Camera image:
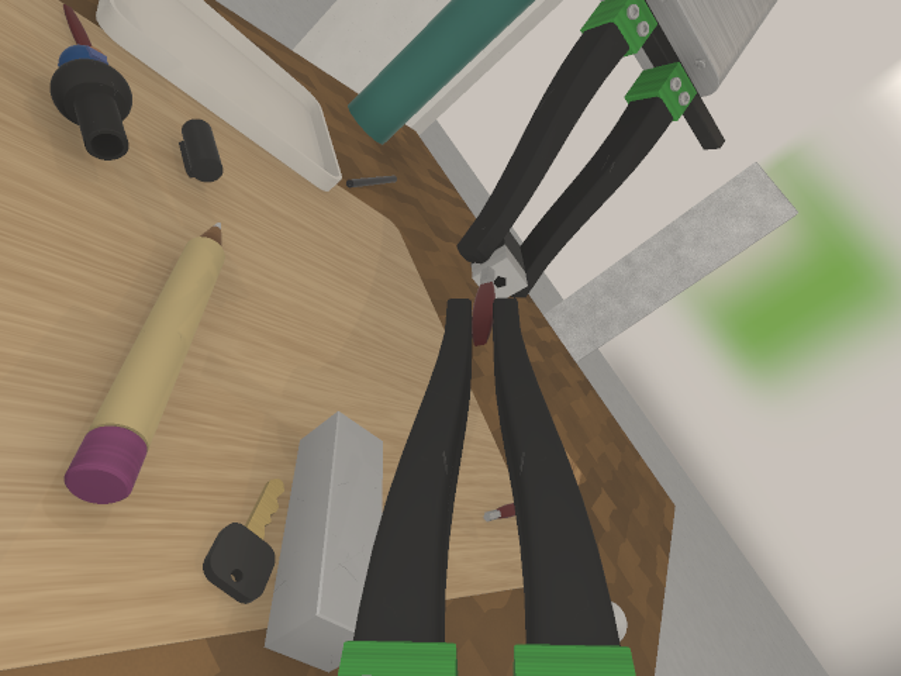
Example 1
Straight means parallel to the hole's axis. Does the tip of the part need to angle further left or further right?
Further left
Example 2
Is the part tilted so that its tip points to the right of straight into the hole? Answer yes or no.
yes
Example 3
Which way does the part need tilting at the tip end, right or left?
Left
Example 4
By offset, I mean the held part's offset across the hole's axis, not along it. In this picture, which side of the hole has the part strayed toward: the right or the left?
It has strayed toward the left.
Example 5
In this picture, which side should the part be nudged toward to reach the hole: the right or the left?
It should be nudged toward the right.
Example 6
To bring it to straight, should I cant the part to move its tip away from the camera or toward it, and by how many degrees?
Tip toward the camera, 9°
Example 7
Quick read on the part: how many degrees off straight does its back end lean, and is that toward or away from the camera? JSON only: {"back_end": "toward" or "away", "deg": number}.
{"back_end": "toward", "deg": 9}
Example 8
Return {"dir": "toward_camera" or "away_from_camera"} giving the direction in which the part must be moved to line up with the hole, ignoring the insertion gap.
{"dir": "away_from_camera"}
